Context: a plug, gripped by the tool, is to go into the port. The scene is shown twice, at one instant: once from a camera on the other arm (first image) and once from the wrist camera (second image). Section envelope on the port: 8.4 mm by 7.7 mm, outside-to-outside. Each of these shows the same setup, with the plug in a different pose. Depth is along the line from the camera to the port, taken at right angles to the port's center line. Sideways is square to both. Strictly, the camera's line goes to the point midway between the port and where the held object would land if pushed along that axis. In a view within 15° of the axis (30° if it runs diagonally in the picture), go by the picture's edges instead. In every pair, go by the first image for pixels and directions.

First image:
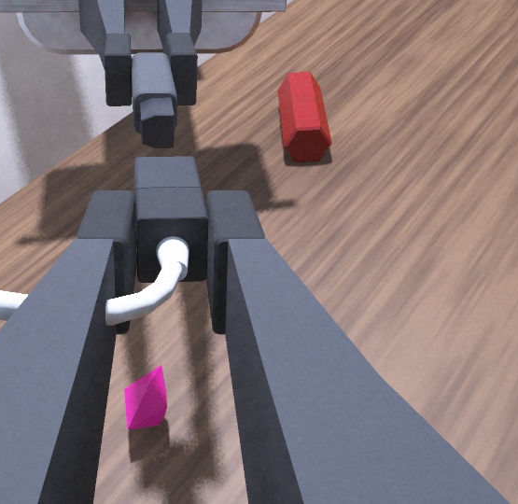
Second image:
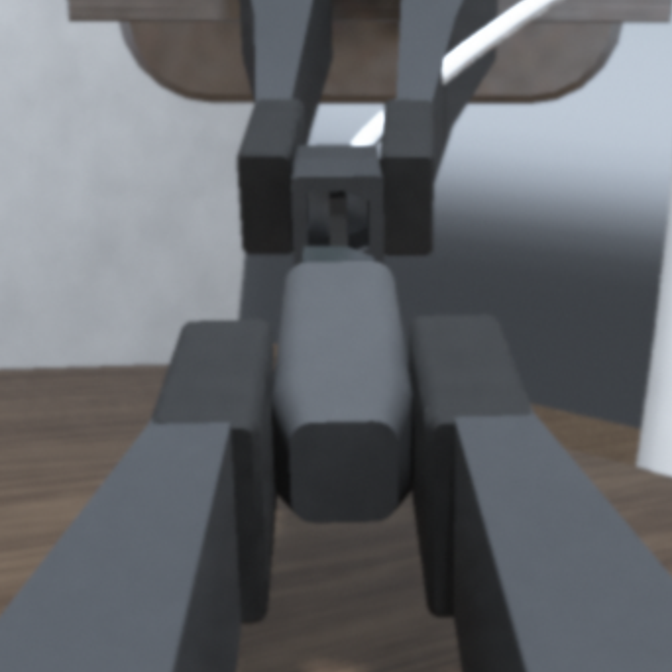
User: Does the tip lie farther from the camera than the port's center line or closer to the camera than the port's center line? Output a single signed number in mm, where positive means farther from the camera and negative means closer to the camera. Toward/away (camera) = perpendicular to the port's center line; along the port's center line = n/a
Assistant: 0.0
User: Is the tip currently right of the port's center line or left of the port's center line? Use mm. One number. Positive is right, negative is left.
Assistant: 0.0
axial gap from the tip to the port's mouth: 28.3 mm

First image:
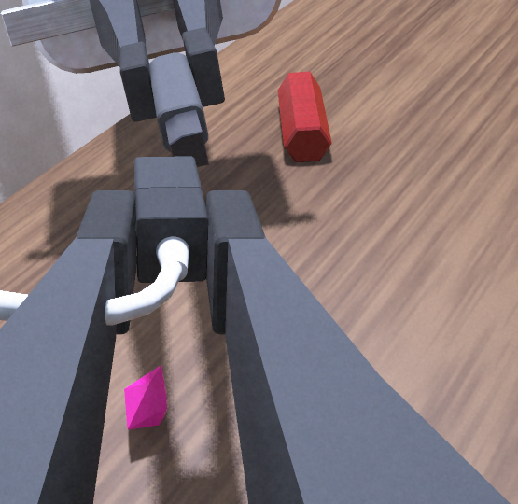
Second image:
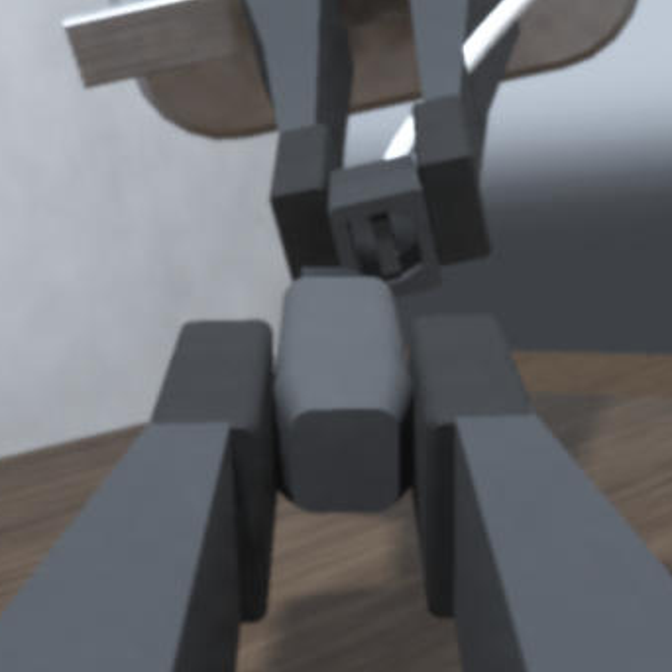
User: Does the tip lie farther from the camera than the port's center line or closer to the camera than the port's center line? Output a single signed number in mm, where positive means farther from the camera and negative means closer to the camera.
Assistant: 1.5
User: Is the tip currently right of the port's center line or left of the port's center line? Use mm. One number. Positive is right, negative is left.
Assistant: 5.9
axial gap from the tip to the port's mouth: 17.4 mm

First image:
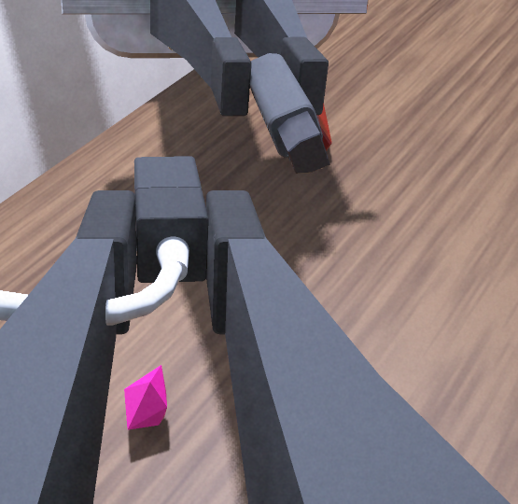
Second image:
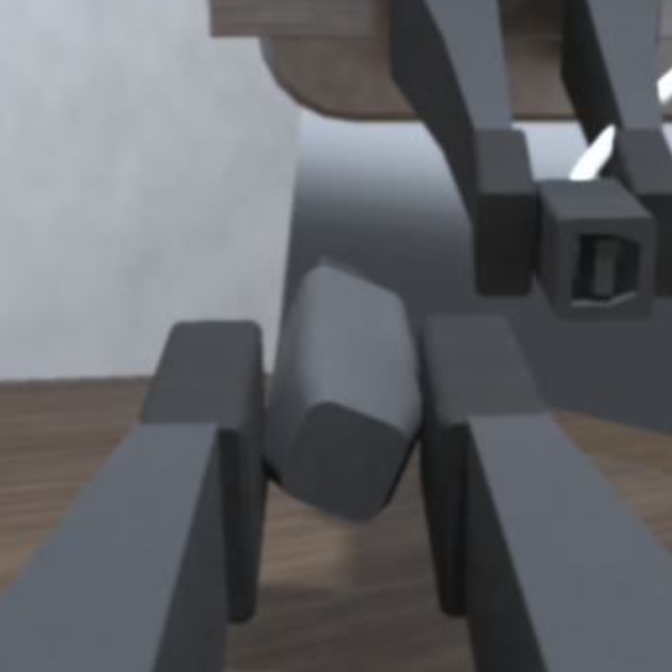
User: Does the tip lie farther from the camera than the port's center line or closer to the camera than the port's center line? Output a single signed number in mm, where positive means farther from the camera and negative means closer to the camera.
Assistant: 11.0
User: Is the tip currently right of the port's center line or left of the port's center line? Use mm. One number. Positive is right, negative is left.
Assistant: 28.4
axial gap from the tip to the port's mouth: 12.7 mm

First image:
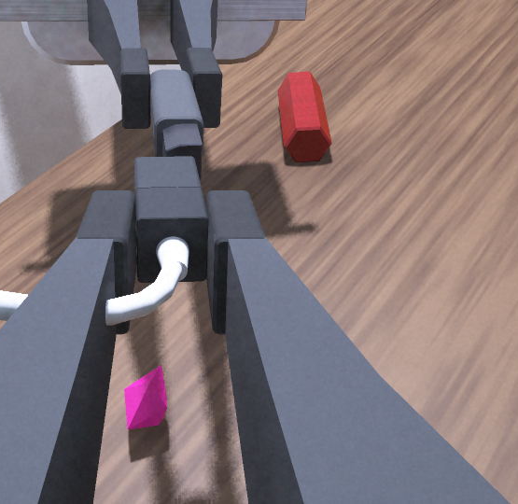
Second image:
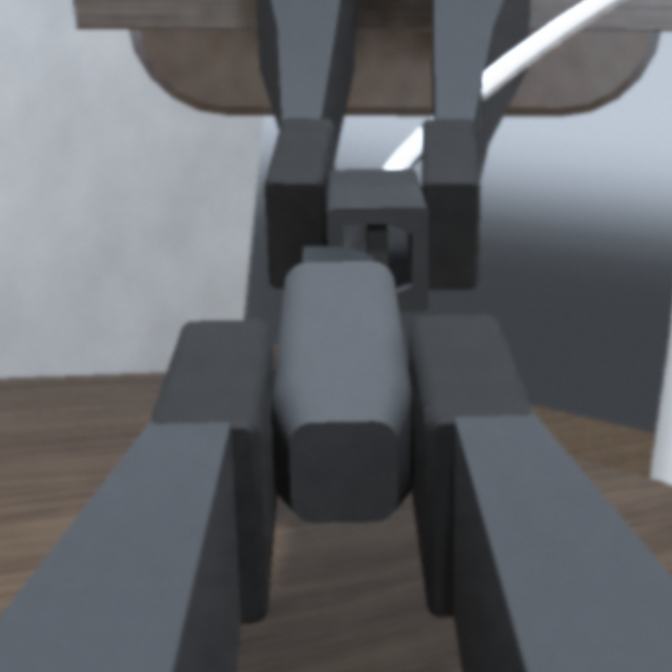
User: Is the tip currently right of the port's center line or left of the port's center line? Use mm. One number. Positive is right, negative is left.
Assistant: 4.4
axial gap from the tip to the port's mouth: 10.2 mm

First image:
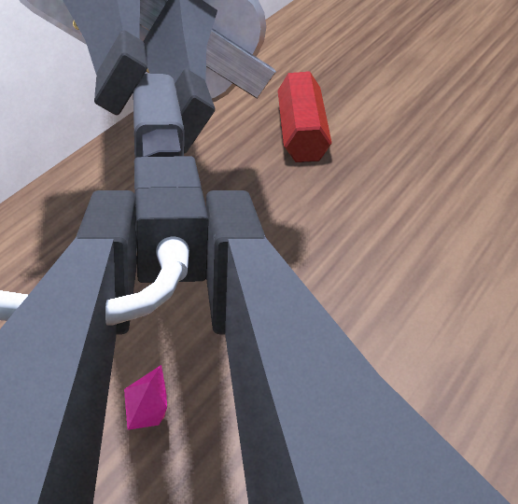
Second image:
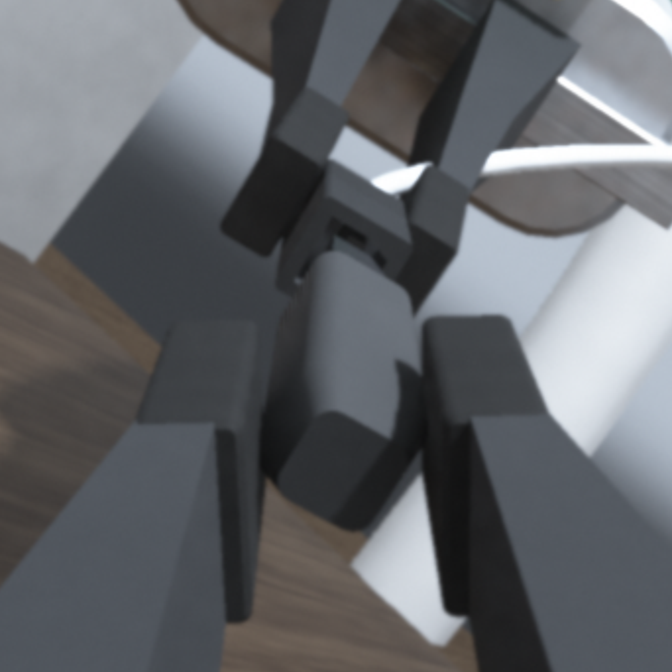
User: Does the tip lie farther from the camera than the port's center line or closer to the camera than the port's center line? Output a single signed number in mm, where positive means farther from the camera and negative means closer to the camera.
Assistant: 0.0
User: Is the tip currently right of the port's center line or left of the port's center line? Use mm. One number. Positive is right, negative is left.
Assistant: -0.1
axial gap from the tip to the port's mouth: 7.5 mm
